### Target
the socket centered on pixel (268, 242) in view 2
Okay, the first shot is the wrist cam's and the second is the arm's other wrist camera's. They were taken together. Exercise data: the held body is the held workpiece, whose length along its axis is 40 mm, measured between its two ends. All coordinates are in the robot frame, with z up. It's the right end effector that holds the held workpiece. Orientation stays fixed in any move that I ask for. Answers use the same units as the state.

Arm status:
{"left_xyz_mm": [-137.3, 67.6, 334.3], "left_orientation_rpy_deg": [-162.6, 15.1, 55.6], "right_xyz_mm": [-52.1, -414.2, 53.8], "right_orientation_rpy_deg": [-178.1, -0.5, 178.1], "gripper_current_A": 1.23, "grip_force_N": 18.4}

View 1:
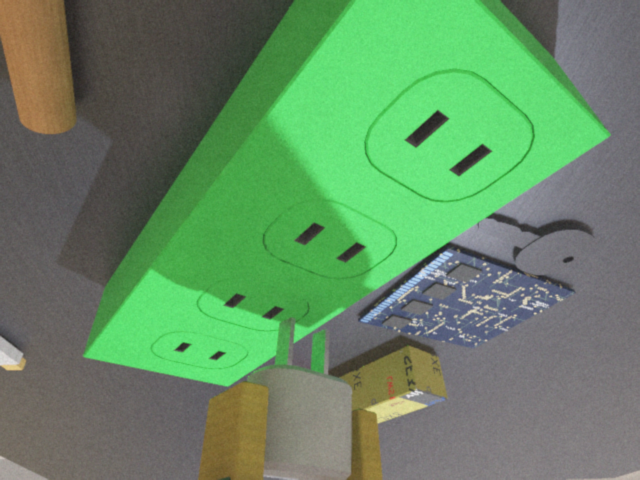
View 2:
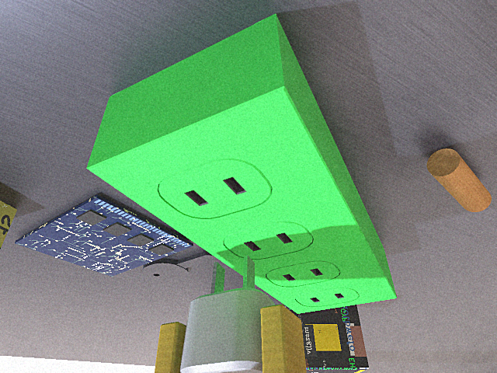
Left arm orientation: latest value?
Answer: [-162.6, 15.1, 55.6]

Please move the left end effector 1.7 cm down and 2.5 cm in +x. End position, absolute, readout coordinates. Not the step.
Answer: [-112.3, 67.6, 317.3]
